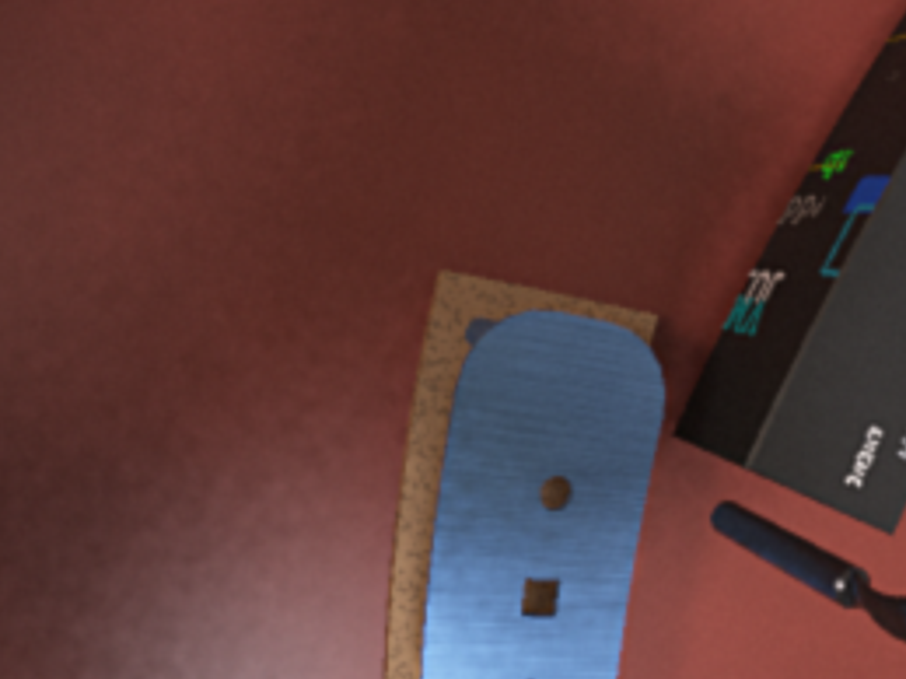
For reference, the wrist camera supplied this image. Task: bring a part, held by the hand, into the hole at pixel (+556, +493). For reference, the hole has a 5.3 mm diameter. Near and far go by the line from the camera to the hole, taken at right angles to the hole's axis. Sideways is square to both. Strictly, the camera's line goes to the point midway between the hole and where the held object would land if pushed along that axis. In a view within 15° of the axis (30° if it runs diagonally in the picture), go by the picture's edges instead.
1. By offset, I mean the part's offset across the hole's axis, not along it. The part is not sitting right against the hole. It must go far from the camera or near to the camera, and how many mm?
Near to the camera, by 18.0 mm.
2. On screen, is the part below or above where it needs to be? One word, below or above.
above
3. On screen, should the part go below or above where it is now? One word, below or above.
below
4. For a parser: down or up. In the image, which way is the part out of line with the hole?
up
